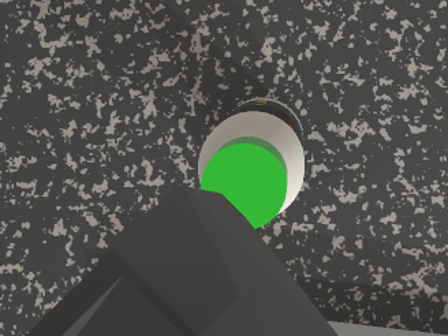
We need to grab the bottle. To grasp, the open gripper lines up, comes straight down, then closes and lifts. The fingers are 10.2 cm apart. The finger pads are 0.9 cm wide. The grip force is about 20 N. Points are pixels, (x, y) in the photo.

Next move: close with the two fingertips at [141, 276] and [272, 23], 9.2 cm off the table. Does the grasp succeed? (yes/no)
no
